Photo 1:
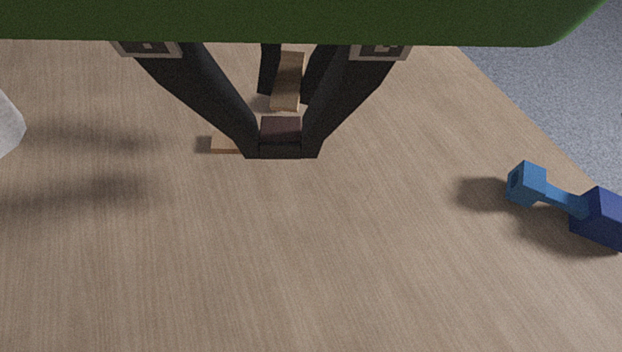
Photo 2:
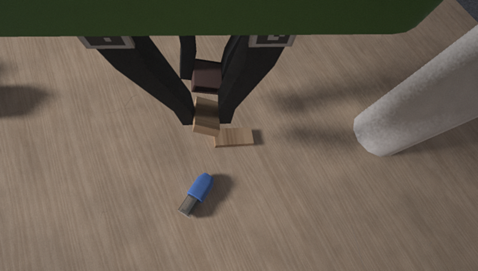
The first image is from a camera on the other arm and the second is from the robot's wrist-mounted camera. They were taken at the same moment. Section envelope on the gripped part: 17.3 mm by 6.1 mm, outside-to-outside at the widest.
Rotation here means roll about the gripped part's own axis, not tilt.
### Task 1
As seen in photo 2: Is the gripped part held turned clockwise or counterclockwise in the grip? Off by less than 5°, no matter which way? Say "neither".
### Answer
clockwise
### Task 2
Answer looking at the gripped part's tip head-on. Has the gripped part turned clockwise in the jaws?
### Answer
no
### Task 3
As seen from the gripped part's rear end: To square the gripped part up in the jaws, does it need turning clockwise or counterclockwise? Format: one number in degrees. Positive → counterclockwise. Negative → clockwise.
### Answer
19.5
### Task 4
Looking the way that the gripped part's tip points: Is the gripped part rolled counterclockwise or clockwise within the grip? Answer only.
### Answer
clockwise
